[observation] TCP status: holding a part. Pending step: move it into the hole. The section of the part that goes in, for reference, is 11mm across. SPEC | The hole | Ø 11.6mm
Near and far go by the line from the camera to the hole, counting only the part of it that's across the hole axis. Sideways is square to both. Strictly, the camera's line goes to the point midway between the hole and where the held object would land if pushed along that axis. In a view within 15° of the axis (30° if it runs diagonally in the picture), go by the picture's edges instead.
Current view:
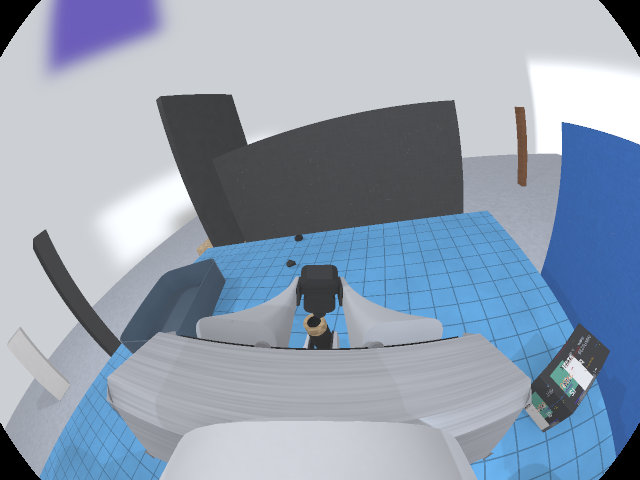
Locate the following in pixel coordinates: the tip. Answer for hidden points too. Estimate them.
(319, 312)
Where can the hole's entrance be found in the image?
(313, 321)
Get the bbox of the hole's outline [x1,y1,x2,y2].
[307, 315, 320, 327]
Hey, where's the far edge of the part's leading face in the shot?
(317, 306)
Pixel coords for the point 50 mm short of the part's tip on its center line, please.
(319, 275)
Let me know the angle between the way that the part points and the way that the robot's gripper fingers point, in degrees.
53°
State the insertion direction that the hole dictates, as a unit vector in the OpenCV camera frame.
[0.26, 0.80, 0.55]
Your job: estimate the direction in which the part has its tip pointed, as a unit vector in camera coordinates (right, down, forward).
[0.00, 0.70, 0.71]
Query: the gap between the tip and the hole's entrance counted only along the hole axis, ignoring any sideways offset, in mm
4 mm
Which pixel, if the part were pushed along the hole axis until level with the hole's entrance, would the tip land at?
(320, 314)
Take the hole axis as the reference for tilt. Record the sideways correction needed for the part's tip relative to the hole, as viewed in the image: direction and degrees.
Right, 10°
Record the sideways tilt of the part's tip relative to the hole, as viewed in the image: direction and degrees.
Left, 10°
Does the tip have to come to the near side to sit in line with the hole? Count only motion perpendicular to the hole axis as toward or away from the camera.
Yes
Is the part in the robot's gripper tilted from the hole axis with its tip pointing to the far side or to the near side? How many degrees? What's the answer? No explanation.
Far side, 16°
